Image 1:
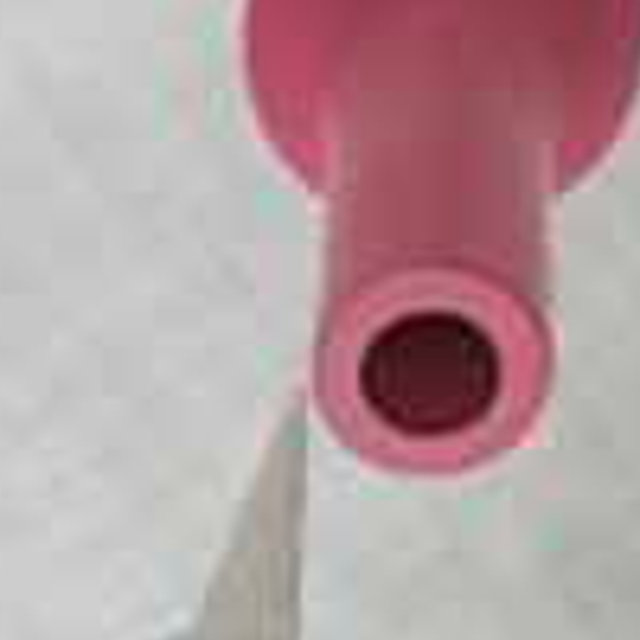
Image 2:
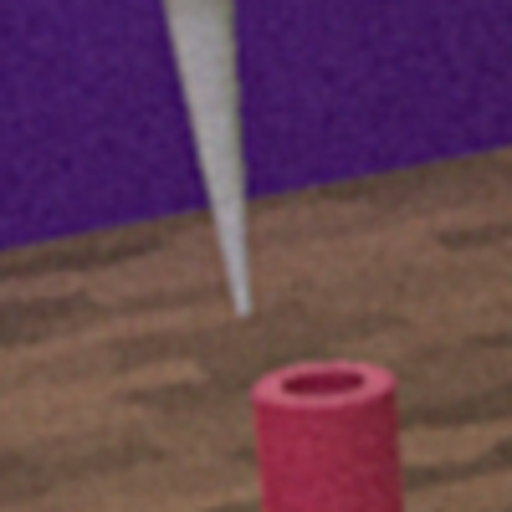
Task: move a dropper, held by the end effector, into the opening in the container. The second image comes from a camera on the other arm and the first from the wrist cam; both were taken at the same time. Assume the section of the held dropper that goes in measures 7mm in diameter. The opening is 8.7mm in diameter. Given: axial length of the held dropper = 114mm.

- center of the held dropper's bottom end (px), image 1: [299, 396]
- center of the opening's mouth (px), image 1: [430, 374]
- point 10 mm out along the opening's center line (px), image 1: [427, 455]
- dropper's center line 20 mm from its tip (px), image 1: [260, 569]
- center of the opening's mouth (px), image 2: [323, 383]
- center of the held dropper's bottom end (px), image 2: [244, 311]
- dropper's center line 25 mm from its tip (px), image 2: [208, 71]
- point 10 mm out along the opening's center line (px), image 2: [315, 288]
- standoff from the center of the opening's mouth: 7 mm
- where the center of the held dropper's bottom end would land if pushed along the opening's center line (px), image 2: [250, 379]
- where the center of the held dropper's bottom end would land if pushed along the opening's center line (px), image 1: [305, 338]
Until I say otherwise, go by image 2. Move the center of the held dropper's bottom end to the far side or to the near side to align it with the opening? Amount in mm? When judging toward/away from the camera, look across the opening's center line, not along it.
near side, 3 mm
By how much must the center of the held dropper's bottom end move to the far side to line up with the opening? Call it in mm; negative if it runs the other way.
-3
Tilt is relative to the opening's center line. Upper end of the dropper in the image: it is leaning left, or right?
left
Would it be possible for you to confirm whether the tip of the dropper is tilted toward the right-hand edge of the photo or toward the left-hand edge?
It is tilted toward the right-hand edge.
